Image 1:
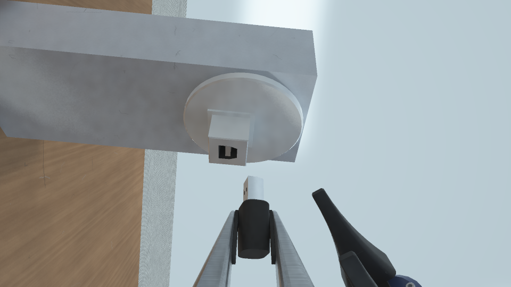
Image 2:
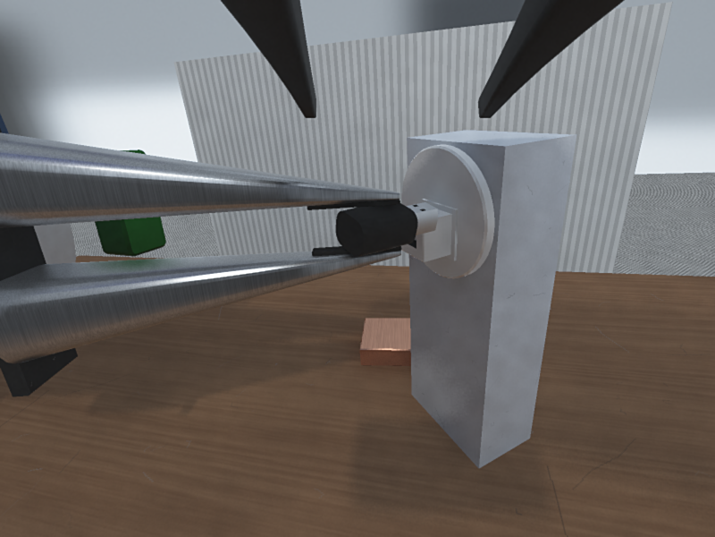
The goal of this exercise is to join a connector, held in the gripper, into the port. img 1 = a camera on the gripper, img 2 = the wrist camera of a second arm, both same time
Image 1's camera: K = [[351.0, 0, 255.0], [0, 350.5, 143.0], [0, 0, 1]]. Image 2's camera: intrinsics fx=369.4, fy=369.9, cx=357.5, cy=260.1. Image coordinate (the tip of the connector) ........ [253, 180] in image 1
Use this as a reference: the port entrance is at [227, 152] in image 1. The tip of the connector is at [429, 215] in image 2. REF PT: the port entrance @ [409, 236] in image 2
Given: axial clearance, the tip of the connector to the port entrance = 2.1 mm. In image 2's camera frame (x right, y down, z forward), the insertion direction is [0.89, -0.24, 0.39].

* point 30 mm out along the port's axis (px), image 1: [219, 216]
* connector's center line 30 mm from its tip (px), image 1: [253, 248]
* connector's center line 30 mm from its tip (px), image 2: [355, 232]
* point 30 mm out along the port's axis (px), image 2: [338, 254]
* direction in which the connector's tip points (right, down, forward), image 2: [0.82, -0.23, 0.53]
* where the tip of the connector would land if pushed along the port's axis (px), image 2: [434, 214]
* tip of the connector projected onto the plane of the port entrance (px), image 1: [253, 176]
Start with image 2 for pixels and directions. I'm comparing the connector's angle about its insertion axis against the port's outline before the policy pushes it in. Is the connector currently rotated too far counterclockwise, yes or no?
No.
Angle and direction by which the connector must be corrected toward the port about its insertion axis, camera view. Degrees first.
11.9° counterclockwise
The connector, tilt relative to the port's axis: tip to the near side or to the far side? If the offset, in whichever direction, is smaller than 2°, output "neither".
far side
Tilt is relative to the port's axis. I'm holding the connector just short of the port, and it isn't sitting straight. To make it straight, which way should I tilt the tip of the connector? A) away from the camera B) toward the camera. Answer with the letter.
B
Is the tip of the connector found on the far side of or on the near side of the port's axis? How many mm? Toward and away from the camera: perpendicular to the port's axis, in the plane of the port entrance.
near side, 18.5 mm
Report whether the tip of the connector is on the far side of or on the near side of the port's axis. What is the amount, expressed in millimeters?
near side, 18.5 mm
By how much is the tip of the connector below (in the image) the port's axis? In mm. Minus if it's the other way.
-5.4
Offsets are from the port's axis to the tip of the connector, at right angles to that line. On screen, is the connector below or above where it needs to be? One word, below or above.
above
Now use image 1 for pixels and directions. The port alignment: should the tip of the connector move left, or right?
left
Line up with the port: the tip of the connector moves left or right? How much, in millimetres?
left, 12.2 mm
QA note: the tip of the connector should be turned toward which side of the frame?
Right
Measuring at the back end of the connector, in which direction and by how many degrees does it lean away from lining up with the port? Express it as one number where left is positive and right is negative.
-3.6°
